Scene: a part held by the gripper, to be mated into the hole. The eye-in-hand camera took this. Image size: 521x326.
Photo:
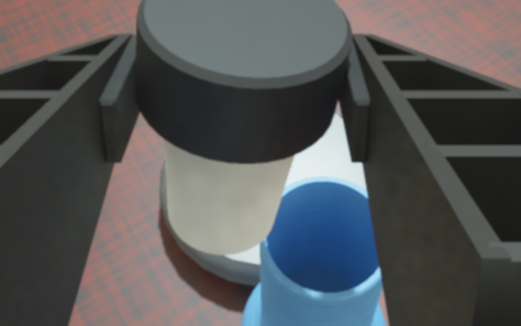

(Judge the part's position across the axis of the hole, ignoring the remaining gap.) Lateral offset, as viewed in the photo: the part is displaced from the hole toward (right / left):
Left
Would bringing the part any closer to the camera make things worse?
Yes
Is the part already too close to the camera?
Yes
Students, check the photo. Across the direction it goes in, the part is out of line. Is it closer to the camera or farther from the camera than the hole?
Closer
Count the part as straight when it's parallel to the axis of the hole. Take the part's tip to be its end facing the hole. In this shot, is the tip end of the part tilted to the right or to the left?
It's tilted to the left.
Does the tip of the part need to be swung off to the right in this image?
Yes.
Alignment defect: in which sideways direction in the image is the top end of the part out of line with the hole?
Right
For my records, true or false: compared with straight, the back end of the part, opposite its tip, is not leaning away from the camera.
False
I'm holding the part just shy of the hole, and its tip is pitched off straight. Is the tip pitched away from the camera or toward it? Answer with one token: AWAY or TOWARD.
TOWARD
